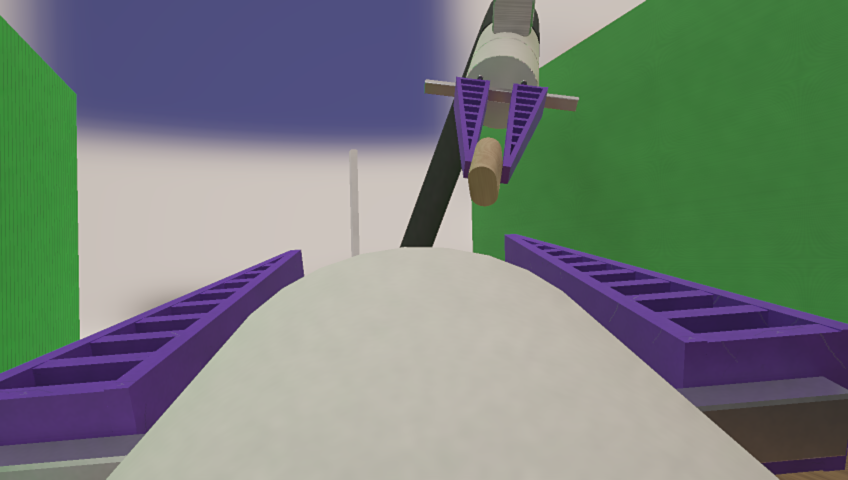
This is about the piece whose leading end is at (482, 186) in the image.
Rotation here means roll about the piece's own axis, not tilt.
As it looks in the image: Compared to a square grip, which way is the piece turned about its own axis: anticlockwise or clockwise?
Anticlockwise
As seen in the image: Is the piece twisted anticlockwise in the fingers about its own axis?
Yes
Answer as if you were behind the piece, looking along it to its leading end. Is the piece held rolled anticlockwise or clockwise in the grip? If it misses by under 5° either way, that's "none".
Clockwise
